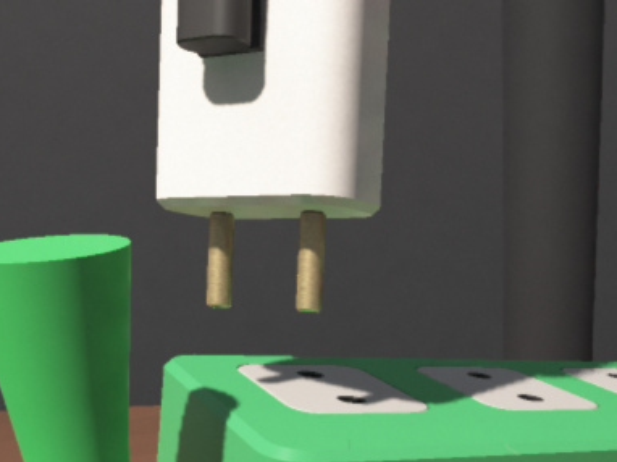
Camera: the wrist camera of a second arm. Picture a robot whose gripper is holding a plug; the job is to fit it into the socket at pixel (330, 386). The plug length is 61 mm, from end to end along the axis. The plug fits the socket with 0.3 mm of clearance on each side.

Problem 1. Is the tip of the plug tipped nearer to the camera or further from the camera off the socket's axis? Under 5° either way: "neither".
nearer
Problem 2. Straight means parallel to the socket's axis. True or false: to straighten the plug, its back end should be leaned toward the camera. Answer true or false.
true
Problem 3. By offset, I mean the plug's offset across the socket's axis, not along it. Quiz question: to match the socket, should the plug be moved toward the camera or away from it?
Away from it
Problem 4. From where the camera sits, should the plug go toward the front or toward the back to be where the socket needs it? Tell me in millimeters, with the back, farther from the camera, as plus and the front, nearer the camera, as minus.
+15.9 mm
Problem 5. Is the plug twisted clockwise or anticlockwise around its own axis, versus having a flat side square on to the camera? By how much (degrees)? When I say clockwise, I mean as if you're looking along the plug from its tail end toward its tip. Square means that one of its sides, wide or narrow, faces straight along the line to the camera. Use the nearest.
35° clockwise
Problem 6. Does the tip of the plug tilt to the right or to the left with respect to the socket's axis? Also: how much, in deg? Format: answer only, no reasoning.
4° right
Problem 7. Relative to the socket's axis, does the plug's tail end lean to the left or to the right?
left
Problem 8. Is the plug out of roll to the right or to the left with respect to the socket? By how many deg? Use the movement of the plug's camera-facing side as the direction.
33° right
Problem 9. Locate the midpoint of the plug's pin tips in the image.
[262, 309]
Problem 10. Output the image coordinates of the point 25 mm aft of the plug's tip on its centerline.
[268, 163]
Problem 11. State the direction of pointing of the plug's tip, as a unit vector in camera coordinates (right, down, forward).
[-0.05, 1.00, 0.08]
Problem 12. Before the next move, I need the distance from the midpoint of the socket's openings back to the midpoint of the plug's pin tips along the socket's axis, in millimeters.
16.2
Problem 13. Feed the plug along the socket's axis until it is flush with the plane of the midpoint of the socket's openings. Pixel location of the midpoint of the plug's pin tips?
[253, 399]
